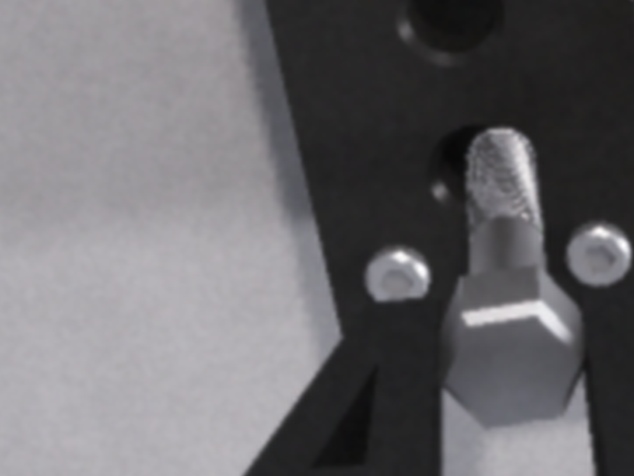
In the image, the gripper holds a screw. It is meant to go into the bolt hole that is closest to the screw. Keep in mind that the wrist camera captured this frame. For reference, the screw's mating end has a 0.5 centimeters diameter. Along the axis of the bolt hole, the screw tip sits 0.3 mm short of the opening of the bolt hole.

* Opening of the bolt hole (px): (480, 173)
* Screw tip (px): (500, 157)
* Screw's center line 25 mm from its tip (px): (511, 350)
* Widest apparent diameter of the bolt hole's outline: 87 px
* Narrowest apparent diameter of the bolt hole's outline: 78 px
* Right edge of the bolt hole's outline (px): (523, 179)
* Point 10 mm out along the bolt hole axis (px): (470, 241)
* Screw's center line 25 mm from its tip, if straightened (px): (475, 351)
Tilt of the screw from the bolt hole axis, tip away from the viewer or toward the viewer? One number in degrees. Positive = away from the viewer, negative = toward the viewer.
1
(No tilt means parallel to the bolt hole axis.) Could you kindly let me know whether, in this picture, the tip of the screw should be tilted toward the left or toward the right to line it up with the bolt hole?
The tip should be tilted toward the right.
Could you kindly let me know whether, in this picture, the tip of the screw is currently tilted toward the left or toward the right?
The tip is tilted toward the left.
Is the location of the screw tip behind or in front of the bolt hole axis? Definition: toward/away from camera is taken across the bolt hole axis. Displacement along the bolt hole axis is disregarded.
In front
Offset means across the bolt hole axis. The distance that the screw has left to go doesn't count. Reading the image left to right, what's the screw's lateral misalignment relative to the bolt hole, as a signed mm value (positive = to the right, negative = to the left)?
+1.3 mm
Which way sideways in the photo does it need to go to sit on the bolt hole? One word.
left
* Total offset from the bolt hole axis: 2.2 mm
